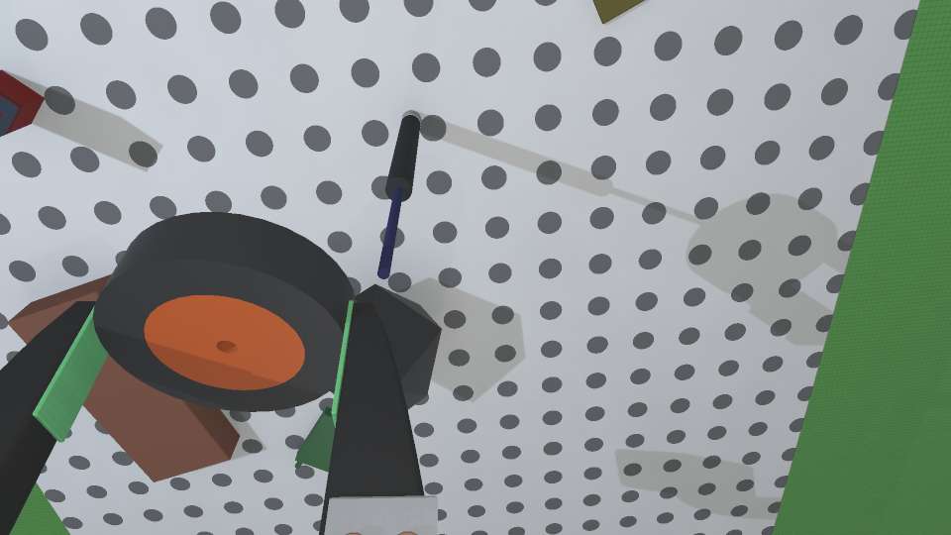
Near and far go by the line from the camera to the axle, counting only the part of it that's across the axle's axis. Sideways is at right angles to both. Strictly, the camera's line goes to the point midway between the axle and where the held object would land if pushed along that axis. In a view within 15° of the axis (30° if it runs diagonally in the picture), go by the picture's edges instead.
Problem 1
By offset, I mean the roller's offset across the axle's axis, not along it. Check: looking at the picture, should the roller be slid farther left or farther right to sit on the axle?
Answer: Farther right

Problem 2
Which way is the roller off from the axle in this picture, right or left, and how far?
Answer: Left, 29.9 mm

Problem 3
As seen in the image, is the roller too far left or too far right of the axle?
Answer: Too far left

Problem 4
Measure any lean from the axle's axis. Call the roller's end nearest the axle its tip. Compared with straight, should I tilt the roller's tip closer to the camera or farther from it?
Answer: Farther from the camera.

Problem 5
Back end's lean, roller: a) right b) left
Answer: a
